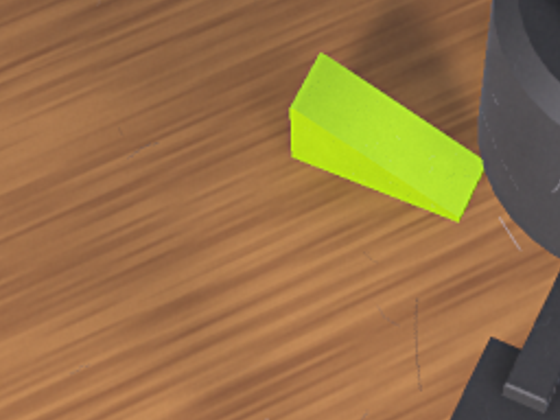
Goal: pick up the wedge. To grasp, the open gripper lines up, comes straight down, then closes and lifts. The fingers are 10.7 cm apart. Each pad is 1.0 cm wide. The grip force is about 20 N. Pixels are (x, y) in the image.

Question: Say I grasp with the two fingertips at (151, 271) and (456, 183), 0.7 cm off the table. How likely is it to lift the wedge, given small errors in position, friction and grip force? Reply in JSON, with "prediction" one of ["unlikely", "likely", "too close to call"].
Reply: {"prediction": "unlikely"}
